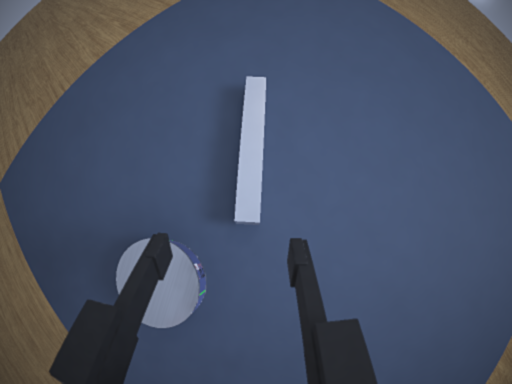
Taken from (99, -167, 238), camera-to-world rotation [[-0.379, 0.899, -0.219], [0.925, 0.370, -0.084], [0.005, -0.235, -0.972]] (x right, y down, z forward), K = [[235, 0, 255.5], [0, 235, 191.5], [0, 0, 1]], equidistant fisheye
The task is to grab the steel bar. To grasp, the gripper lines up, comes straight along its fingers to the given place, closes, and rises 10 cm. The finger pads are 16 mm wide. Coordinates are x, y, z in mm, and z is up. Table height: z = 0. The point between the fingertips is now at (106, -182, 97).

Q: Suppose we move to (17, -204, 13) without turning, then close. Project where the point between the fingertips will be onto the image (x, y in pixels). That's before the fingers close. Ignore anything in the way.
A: (251, 158)

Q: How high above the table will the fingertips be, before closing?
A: 13 mm

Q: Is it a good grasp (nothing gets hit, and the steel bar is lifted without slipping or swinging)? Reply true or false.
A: true
